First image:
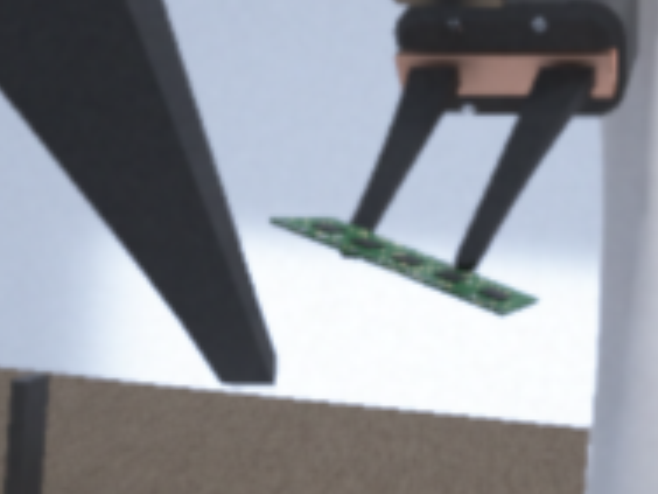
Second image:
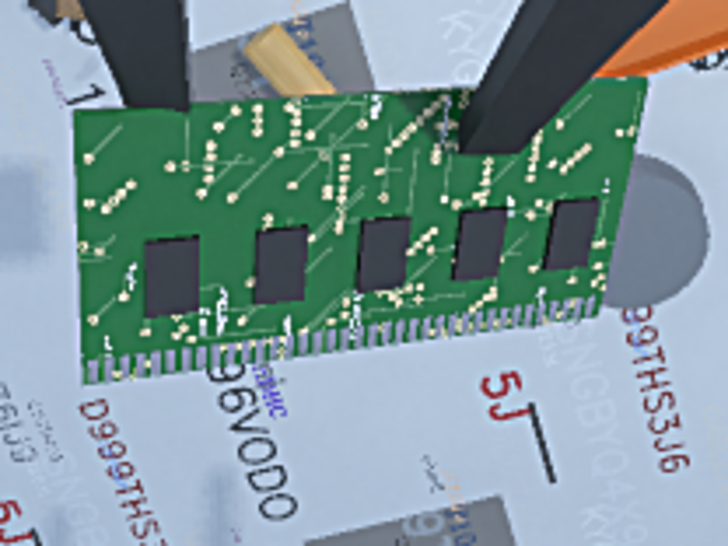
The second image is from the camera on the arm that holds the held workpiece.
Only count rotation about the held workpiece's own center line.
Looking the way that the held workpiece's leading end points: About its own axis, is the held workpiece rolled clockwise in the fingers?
no

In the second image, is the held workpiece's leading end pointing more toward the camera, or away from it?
away
